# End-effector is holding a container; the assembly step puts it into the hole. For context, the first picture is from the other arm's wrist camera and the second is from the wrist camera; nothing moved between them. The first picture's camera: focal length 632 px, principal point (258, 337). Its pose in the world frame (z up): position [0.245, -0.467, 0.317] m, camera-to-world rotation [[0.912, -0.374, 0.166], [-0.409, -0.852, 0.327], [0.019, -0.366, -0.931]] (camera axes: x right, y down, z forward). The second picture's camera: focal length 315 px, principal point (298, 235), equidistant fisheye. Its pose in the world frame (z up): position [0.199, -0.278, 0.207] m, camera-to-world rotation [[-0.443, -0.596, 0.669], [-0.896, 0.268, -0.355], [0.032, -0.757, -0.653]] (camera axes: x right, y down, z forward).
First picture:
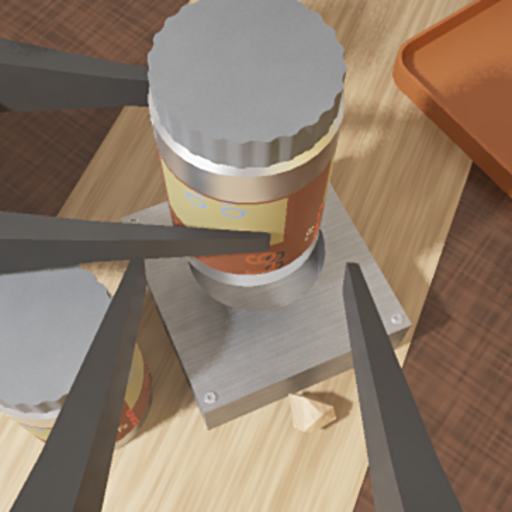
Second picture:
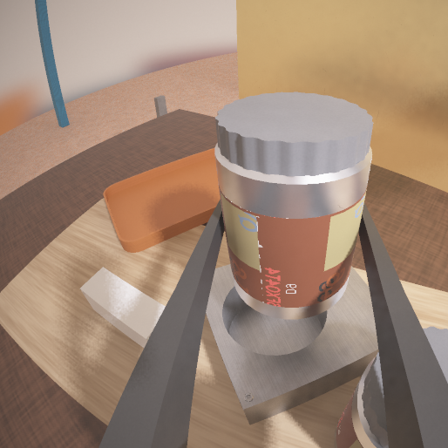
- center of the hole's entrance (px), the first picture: (256, 247)
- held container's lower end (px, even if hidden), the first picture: (246, 222)
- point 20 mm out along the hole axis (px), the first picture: (256, 227)
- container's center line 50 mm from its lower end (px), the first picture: (246, 150)
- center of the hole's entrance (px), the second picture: (274, 308)
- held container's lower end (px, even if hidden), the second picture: (290, 274)
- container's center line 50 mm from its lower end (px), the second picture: (292, 200)
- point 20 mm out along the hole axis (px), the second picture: (273, 290)
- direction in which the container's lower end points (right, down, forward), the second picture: [-0.03, 0.76, 0.65]
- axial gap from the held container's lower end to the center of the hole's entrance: 40 mm
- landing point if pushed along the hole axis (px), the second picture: (289, 314)
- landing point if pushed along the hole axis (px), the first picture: (246, 265)
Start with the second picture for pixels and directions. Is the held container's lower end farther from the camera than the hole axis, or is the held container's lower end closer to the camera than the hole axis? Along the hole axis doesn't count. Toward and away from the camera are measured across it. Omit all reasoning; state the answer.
closer
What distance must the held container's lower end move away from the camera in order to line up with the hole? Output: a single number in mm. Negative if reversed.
5
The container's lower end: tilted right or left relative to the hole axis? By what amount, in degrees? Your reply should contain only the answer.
0 deg
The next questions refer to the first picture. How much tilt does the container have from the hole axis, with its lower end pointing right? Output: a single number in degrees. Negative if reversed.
0
